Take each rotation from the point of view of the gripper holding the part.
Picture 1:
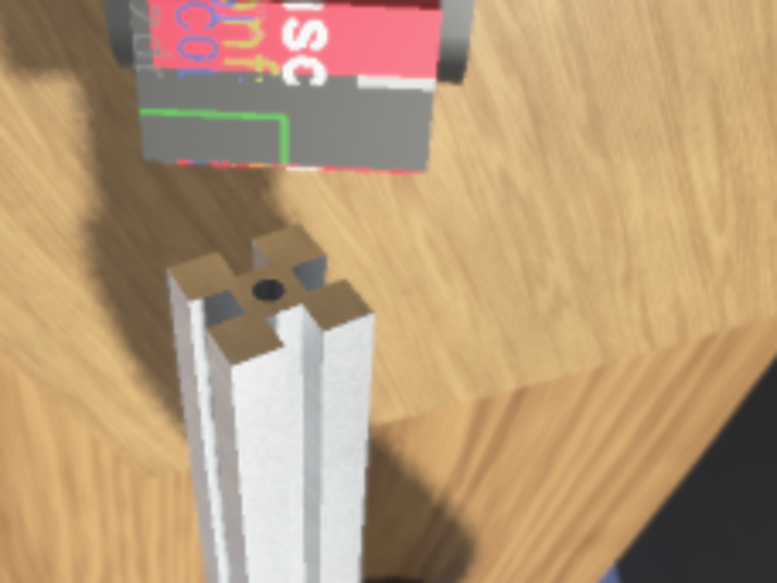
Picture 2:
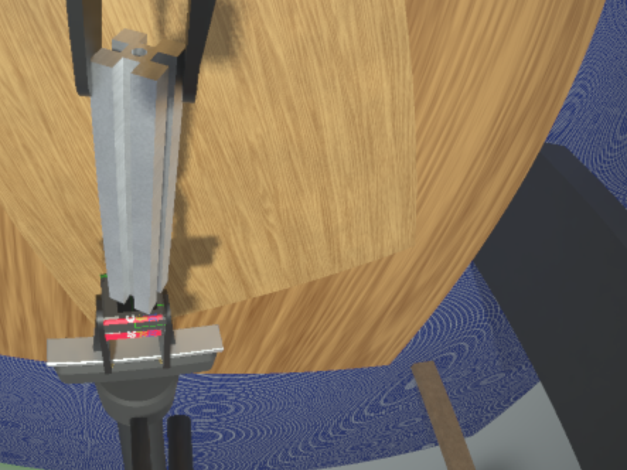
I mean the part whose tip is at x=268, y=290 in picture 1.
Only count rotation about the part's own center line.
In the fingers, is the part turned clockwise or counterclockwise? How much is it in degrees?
Clockwise, 21.7°

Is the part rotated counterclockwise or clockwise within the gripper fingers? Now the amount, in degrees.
Clockwise, 21.7°

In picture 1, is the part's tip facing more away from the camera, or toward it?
Toward
